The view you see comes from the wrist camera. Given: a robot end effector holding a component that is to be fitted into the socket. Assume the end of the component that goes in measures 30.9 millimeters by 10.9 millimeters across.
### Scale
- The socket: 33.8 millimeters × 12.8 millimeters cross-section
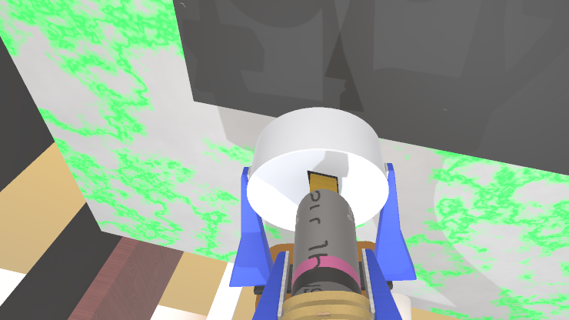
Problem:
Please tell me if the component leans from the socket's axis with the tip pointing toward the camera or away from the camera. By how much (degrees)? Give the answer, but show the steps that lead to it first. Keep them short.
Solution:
If it were straight, the component would be seen about 55° from end-on
It's seen about 55° from end-on
Its back end leans 55 - 55 = 0°
Final answer: 0 degrees
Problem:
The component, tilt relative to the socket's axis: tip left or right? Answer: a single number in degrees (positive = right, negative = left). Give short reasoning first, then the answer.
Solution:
Tip at x=325, y=193
30 mm back along its center line: x=326, y=258
If it were straight, that would be at x=326, y=259
The difference has a component of 0.0 px right
At about 2.61 px/mm, that's 0.0 / 2.61 = 0.0 mm
Its back end leans asin(0.0 / 30) = 0° that way
Final answer: 0
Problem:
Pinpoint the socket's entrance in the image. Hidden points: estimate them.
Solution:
x=324, y=192
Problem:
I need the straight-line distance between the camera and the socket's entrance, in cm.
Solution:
15.1 cm
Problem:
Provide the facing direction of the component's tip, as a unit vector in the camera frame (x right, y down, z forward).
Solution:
[-0.04, -0.65, 0.76]
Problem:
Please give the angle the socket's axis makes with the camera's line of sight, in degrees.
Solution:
55 degrees
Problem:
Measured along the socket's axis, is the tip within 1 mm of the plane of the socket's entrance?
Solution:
yes
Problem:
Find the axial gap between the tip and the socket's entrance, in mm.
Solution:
0.6 mm
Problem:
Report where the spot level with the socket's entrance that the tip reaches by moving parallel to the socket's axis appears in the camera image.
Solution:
x=325, y=191
